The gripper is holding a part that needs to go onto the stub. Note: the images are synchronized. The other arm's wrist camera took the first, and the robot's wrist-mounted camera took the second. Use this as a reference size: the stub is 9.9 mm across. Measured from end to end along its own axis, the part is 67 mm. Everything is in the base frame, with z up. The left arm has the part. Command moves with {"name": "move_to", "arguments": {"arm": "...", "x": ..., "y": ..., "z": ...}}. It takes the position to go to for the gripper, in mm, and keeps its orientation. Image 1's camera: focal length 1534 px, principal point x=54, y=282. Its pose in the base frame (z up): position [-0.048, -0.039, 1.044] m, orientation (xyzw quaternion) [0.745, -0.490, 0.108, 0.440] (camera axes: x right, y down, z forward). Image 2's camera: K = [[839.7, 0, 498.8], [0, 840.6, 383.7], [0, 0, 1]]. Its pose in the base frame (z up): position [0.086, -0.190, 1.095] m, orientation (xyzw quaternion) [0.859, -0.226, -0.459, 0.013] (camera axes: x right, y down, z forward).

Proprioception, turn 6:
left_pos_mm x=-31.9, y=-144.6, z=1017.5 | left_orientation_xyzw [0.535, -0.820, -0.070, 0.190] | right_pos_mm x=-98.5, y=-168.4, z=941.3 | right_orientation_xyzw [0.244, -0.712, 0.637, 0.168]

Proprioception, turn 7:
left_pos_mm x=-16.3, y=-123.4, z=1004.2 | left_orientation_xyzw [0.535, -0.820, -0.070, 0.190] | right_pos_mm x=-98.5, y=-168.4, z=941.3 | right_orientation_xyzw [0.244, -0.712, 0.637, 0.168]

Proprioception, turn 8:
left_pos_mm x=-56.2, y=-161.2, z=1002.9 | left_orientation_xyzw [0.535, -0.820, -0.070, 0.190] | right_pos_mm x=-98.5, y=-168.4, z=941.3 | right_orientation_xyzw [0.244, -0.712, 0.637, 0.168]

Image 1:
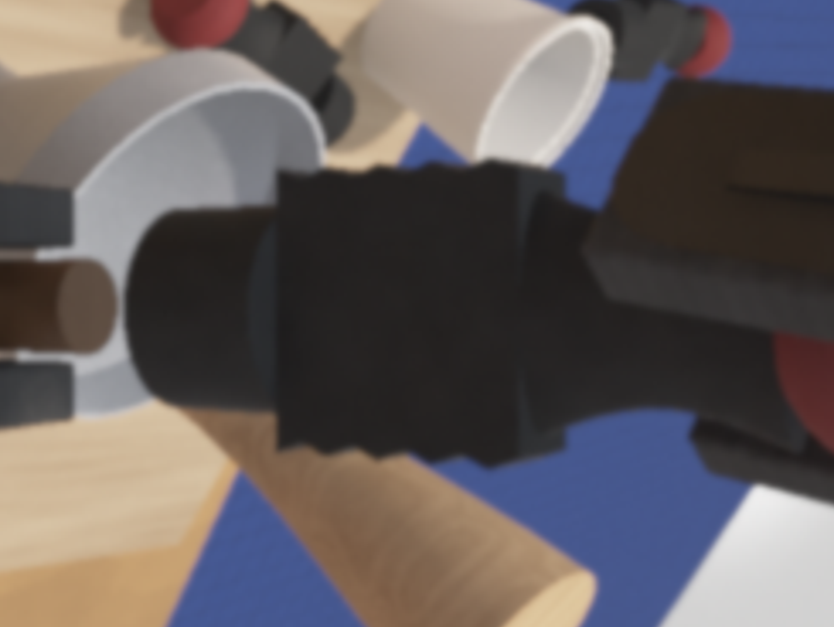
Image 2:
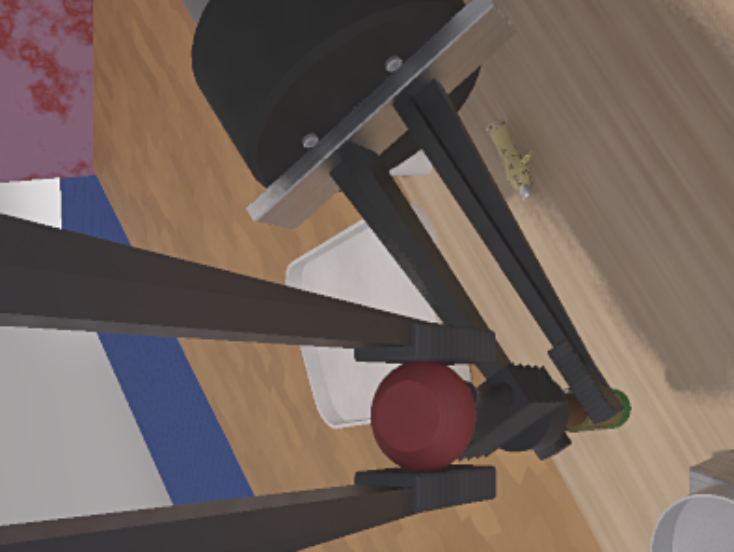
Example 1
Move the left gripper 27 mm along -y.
{"name": "move_to", "arguments": {"arm": "left", "x": -56.2, "y": -188.2, "z": 1002.9}}
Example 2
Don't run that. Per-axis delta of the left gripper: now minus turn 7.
x=-39.9, y=-37.8, z=-1.3
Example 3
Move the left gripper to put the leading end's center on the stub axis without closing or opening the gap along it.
{"name": "move_to", "arguments": {"arm": "left", "x": -56.2, "y": -161.2, "z": 1002.9}}
